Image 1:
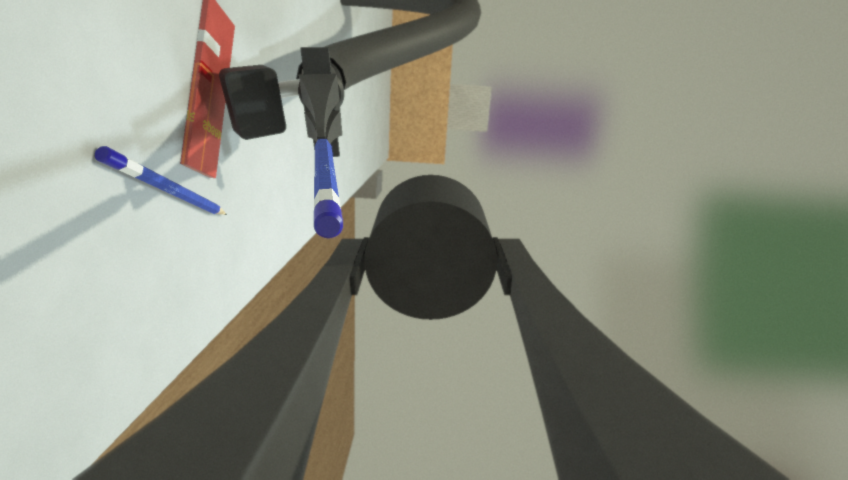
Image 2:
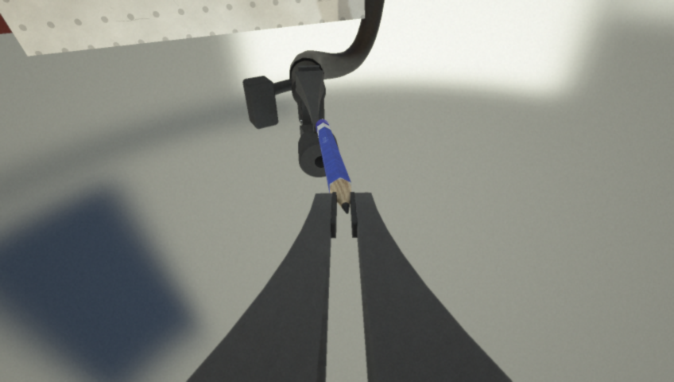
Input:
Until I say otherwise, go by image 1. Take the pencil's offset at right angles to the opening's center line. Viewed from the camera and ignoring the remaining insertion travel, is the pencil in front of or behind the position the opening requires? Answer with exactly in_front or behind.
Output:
behind
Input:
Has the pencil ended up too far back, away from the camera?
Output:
Yes
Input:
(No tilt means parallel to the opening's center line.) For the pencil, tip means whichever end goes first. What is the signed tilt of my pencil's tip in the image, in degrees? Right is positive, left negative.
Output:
14°
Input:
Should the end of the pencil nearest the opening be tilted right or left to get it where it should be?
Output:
left
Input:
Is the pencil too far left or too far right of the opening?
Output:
left
